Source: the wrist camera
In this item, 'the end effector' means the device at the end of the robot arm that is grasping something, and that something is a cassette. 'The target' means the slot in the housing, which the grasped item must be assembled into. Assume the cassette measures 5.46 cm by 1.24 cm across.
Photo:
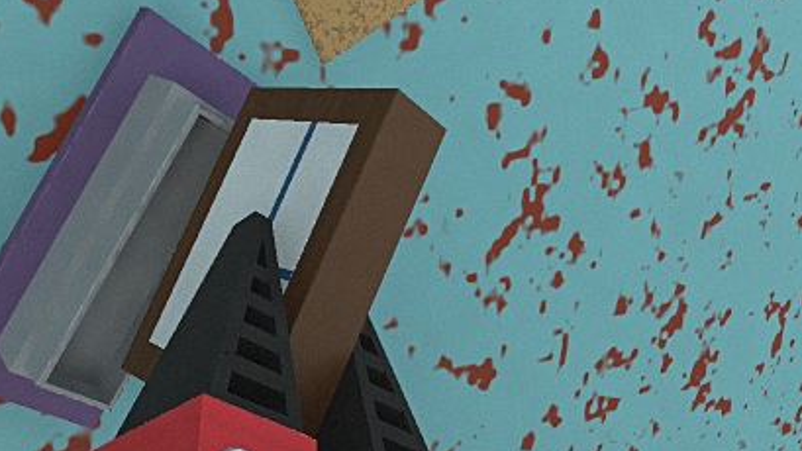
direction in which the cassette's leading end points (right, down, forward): [-0.61, -0.16, 0.78]
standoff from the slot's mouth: 7.6 mm
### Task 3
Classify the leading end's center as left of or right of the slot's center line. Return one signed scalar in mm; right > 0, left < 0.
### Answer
8.9
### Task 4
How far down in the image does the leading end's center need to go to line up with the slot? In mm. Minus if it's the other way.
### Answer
5.5
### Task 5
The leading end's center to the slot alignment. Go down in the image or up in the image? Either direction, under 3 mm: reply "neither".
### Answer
down
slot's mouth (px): [153, 263]
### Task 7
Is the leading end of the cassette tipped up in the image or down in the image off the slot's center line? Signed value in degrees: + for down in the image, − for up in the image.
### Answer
6
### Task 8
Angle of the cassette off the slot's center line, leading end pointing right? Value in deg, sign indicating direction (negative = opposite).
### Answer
-8
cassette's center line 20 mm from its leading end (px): [279, 256]
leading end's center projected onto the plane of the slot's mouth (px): [196, 227]
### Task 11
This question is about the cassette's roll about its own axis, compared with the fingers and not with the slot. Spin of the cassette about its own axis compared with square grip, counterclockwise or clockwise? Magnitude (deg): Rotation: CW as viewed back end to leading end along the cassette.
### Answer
1° counterclockwise
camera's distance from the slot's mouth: 15.7 cm
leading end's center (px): [213, 238]
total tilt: 10°
